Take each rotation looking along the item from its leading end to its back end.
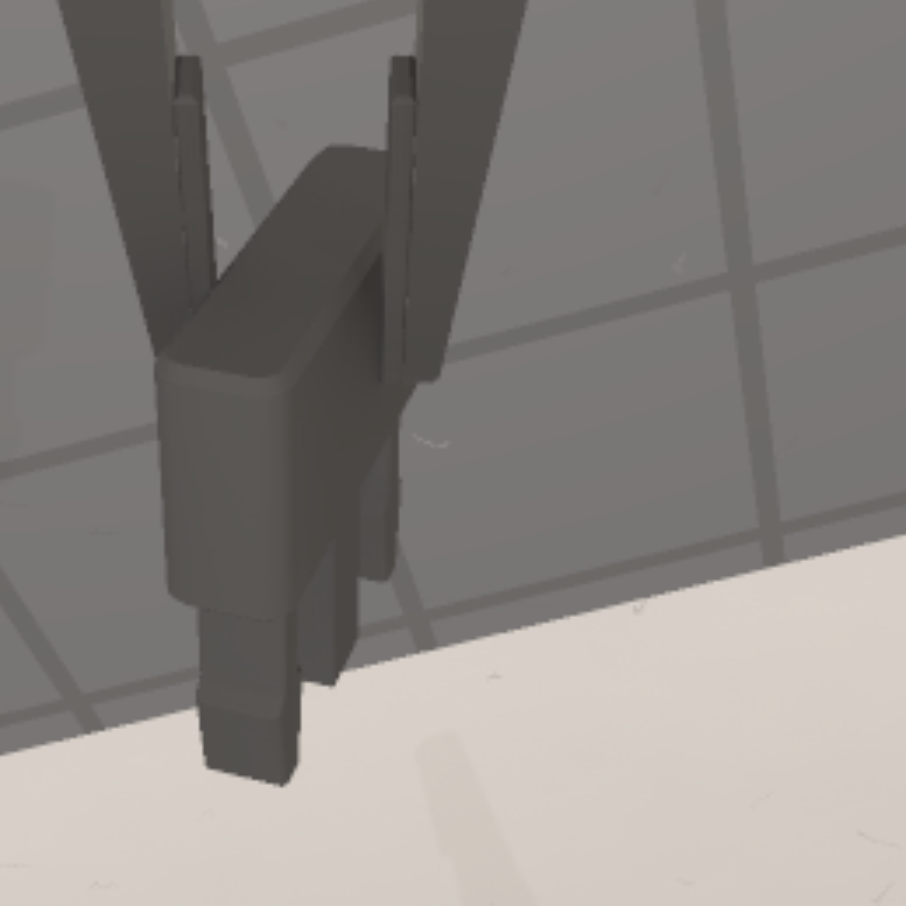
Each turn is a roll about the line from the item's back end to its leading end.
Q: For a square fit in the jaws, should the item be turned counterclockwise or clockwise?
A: clockwise
